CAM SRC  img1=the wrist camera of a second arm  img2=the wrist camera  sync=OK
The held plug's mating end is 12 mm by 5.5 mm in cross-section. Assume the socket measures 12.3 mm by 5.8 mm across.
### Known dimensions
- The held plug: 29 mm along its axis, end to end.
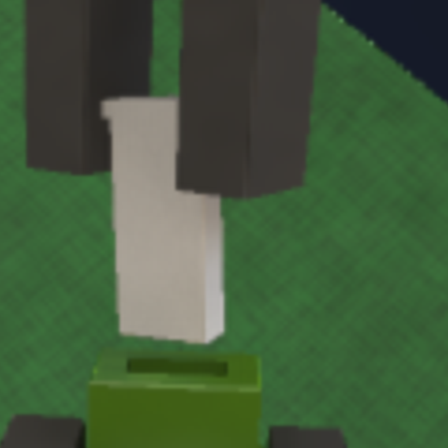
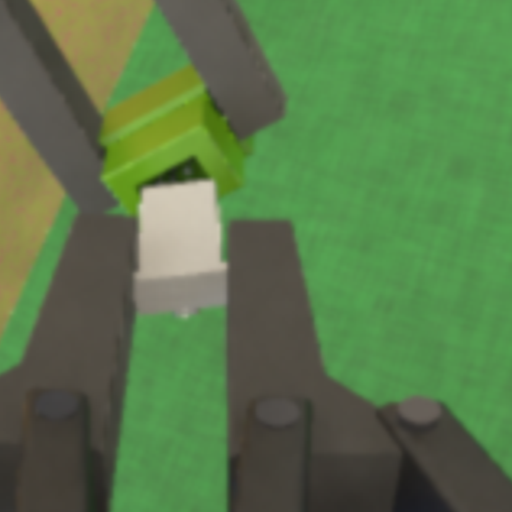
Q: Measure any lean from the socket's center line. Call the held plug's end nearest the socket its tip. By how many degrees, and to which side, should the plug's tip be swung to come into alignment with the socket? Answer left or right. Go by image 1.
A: 4 degrees, left

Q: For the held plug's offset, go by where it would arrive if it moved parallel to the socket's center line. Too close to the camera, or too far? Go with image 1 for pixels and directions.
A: Too far.

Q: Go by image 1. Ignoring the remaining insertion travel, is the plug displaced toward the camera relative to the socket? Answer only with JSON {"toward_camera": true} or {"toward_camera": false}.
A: {"toward_camera": false}

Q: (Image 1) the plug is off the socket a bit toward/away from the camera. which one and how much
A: away, 1.4 mm

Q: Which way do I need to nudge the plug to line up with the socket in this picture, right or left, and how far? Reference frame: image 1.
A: Right, 0.8 mm

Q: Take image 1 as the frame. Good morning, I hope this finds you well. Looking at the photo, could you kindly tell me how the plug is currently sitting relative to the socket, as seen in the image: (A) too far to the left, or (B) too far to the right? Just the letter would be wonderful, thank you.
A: A
